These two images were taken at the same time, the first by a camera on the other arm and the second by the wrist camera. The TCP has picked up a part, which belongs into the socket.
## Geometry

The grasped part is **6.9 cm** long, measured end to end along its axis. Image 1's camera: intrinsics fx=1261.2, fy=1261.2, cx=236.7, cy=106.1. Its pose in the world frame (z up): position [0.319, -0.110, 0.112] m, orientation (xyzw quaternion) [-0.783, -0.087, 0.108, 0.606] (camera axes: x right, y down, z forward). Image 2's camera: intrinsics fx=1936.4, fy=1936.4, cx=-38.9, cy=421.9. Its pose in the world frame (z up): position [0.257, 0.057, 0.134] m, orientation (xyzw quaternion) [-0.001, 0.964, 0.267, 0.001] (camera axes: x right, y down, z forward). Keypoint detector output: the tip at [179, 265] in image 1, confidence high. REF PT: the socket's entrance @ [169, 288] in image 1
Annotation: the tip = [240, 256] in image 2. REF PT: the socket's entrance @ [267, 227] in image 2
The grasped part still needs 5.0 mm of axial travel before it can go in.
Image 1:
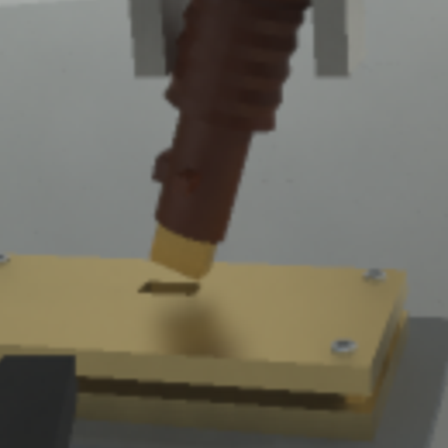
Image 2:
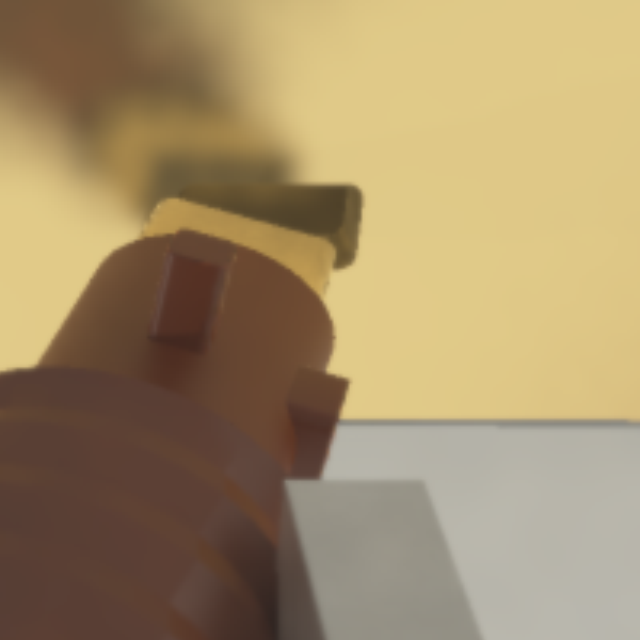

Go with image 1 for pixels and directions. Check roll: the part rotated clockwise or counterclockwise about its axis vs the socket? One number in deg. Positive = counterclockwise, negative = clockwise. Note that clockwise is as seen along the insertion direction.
-8.2
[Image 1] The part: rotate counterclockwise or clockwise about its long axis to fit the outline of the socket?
counterclockwise
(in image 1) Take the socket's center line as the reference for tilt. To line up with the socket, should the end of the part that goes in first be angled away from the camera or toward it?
toward
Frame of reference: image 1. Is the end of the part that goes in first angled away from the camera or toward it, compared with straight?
away
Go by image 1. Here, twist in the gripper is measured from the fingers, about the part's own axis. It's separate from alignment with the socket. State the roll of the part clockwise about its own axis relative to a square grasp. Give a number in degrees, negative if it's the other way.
8.3
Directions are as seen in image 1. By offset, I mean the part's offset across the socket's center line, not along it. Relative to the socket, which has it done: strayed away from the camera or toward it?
toward
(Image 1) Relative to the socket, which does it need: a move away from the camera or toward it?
away
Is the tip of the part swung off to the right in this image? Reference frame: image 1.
No.
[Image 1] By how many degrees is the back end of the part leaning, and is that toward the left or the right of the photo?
17.1°, toward the right.
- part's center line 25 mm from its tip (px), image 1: [208, 152]
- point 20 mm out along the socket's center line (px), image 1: [162, 193]
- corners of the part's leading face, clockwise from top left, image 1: [148, 259], [161, 250], [209, 272], [198, 281]
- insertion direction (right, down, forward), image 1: [0.06, 0.97, 0.24]
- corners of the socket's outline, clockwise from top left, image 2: [178, 183], [365, 183], [355, 270], [172, 269]
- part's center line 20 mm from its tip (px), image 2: [167, 404]
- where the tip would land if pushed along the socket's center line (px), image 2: [231, 223]
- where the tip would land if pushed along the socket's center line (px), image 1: [181, 289]
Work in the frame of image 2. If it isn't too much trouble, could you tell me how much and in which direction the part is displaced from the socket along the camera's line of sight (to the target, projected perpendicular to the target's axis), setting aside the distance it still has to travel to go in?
1 mm toward the camera
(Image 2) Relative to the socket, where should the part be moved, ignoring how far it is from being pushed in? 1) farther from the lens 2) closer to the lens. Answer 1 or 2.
1
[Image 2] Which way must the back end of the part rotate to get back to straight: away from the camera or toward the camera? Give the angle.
Away from the camera, 6.8°
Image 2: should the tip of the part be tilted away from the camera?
no
